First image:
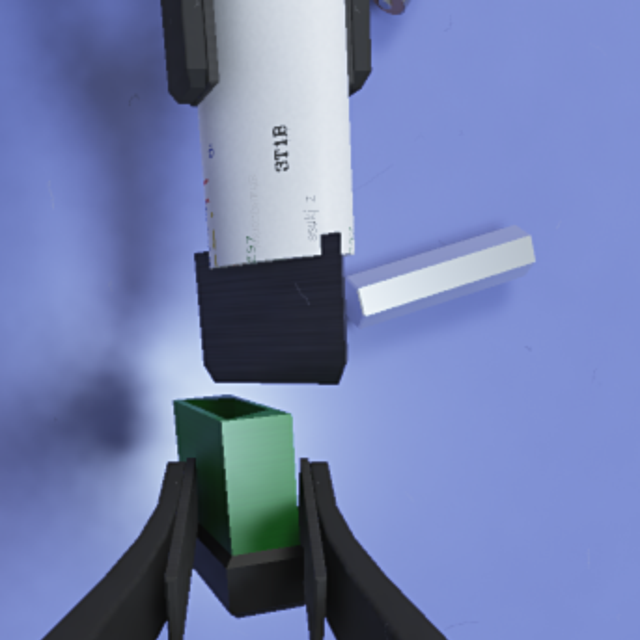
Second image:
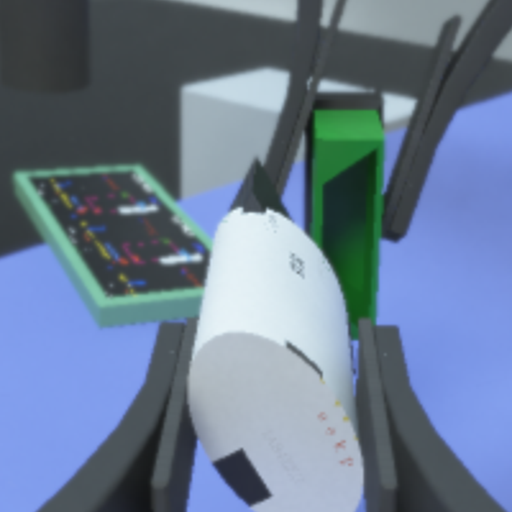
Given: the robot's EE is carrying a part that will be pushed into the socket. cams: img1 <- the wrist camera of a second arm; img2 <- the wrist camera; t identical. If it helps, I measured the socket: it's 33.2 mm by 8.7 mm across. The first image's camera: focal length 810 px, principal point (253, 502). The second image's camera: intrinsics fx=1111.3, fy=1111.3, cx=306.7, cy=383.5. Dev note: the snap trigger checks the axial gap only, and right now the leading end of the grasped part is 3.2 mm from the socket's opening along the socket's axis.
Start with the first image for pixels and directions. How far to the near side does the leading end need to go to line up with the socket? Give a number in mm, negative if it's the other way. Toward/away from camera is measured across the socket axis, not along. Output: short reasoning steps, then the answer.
The first image: leading end at (286, 381), socket at (225, 406)
The second image: leading end at (282, 246), socket at (347, 244)
Let g be the gap along the axis, d the offset away from the first image's camera, and s the offset to the right in the first image
s ≈ 10.7 mm
In the first image it looks 3.4 mm out along the axis: 0.99 g + 0.12 d = 3.4
In the second image it looks -1.2 mm out along the axis: 0.33 g + 0.84 d - 0.42 s = -1.2
Solving: g = 3.1 mm, d = 2.7 mm
Answer: 2.7
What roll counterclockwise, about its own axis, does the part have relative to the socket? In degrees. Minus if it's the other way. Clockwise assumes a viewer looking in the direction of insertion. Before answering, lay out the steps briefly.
Across its leading end, its midline runs from (230, 380) to (350, 382)
Matched to the socket, that would run from (262, 376) to (315, 386)
So it's rolled about 29° counterclockwise
Answer: 29
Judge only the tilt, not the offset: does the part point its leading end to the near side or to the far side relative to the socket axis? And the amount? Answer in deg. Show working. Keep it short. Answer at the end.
Leading end at (286, 381)
50 mm back along its center line: (267, 64)
If it were straight, that would be at (267, 64)
The difference has a component of 0.7 px to the far side
At about 1.81 px/mm, that's 0.7 / 1.81 = 0.4 mm
Its tail end leans asin(0.4 / 50) = 0° that way
Answer: 0°
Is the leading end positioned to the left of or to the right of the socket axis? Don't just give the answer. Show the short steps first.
Leading end at (286, 381), socket at (225, 406)
Gap along the axis ≈ 3.2 mm
Pushed straight in, it lands at (287, 399)
Its miss has a component of 62.0 px right
Scale that way ≈ 5.82 px/mm
Offset = 62.0 / 5.82 = 10.7 mm
Answer: Right
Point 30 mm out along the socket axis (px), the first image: (211, 221)
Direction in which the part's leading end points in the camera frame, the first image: [0.07, 0.97, 0.23]
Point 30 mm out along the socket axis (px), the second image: (357, 313)
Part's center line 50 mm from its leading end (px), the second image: (278, 382)
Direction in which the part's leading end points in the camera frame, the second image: [-0.01, -0.45, 0.89]
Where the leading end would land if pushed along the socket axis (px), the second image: (282, 240)
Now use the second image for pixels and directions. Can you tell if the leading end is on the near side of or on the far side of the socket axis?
Near side
